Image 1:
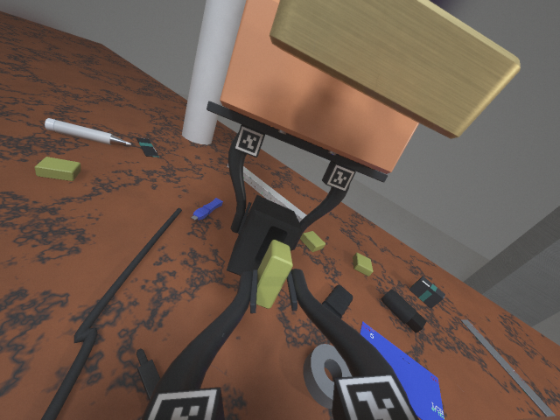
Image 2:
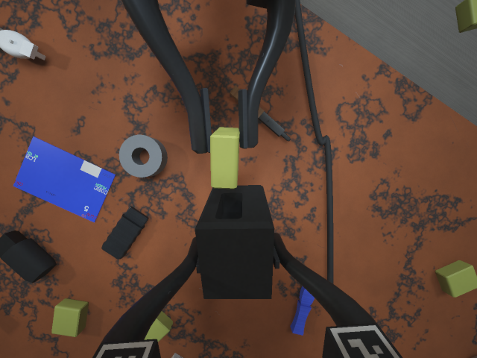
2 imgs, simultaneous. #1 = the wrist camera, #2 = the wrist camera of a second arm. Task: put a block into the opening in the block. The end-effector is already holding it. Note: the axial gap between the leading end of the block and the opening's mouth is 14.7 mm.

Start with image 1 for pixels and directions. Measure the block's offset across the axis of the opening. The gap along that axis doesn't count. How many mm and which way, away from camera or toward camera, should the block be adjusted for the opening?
3 mm toward the camera.
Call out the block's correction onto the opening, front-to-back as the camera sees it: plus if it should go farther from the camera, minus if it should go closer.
-3 mm
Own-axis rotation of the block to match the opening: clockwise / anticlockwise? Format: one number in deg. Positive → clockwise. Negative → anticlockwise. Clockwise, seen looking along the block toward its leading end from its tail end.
0.2
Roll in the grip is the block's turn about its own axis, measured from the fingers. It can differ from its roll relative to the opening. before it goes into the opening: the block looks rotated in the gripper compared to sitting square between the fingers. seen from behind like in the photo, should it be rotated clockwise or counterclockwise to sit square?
counterclockwise
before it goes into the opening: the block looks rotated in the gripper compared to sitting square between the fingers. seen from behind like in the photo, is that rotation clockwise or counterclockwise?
clockwise
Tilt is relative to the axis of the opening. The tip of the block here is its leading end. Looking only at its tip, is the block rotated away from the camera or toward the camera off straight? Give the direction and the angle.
Away from the camera, 4.2°
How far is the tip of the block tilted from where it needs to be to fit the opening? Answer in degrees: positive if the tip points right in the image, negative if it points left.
+2.3°
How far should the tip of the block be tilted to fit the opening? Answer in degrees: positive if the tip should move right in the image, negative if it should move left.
-2.3°
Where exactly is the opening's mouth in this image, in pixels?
(270, 247)
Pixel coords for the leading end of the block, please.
(271, 262)
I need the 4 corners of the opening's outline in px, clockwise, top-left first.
(271, 225), (288, 232), (269, 268), (253, 262)
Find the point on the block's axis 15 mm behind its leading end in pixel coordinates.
(271, 274)
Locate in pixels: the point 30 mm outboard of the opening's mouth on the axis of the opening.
(271, 271)
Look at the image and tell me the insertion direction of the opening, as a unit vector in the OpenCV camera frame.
[-0.06, -0.29, 0.96]
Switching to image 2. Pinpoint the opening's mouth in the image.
(230, 204)
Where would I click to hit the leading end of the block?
(226, 177)
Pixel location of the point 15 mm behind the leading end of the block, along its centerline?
(226, 150)
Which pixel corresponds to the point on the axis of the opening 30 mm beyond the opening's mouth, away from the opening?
(227, 150)
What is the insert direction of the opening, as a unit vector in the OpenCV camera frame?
[0.03, 0.94, 0.33]
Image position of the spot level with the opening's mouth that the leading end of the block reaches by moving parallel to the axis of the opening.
(227, 201)
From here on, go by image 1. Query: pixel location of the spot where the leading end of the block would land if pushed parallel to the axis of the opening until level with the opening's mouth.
(271, 251)
